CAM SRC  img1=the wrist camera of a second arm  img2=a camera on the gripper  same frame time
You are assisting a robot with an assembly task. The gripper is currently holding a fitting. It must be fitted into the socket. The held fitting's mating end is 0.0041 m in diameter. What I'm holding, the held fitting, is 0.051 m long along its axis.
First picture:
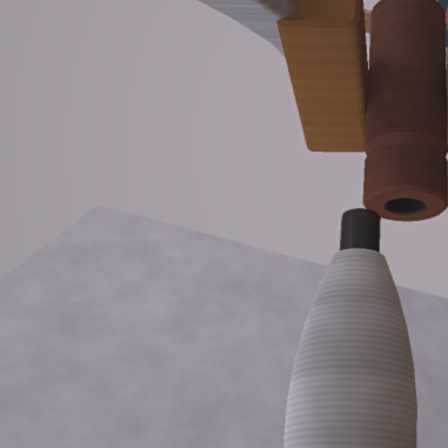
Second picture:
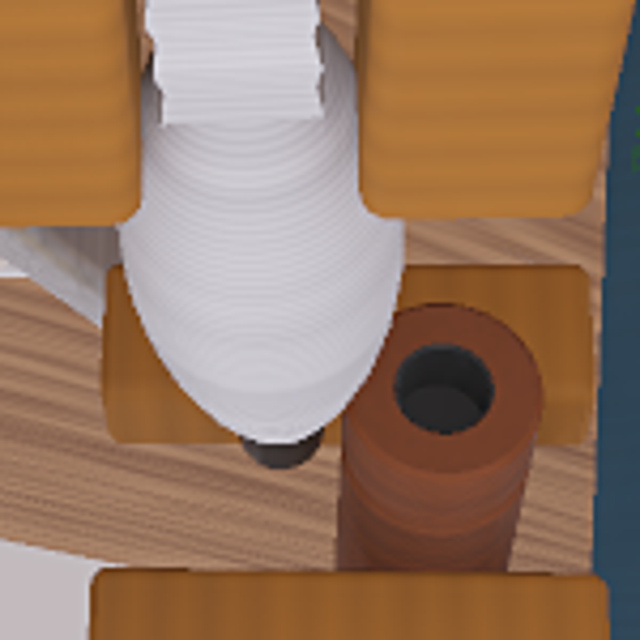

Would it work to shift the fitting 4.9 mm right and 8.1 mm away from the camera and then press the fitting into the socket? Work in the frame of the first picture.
No. Tilt the fitting's back end 2 degrees away from the camera, pivoting on its leading end. Then make that move, and slide it straight in.
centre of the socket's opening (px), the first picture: (405, 206)
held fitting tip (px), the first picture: (361, 216)
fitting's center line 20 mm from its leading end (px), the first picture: (351, 417)
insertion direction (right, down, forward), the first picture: [0.02, -0.88, 0.47]
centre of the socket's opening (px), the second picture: (443, 388)
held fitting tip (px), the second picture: (281, 432)
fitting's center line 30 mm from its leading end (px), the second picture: (249, 119)
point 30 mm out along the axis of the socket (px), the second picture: (485, 81)
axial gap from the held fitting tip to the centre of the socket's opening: 4.6 mm
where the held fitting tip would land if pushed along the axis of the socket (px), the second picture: (281, 469)
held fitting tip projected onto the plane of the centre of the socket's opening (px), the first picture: (362, 176)
